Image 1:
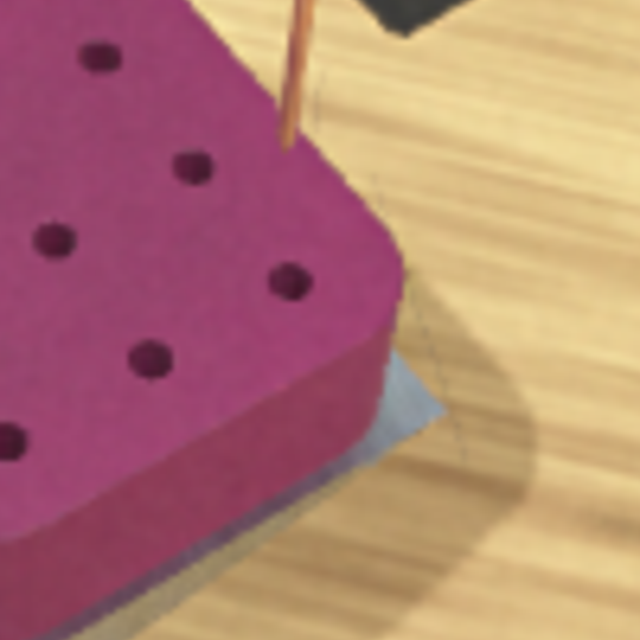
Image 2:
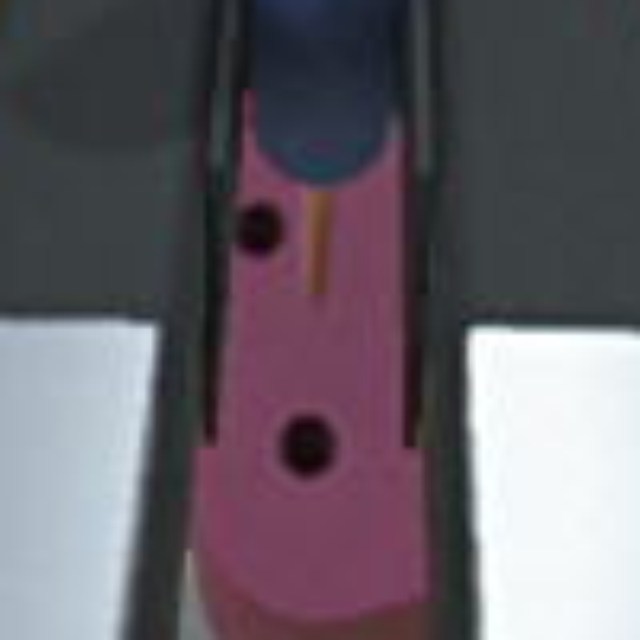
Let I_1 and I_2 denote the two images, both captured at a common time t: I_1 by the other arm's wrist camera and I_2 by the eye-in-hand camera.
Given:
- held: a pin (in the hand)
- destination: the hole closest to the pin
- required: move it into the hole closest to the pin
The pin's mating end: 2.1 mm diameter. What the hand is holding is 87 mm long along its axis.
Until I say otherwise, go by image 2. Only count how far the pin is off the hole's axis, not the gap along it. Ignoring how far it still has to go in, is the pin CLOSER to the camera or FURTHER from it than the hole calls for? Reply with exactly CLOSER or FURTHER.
FURTHER
